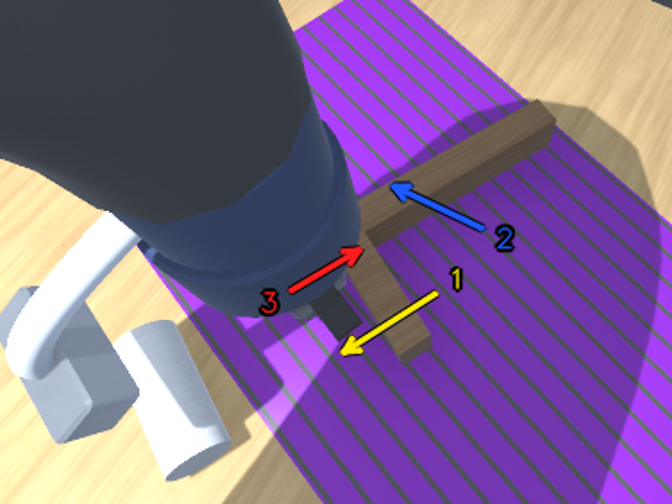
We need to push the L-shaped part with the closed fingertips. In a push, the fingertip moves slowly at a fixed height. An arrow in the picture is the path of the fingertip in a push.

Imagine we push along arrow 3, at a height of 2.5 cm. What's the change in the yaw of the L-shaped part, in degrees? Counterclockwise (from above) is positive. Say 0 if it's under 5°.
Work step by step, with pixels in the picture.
The push goes from [291, 290] to [359, 250].
In the picture, it goes mostly right.
The center of mass is at [425, 214]. Projected to the push's height, it's at [425, 207].
The push's line passes through the center of mass.
Pushing right, through the center of mass, slides it with almost no turn.
Answer: 0
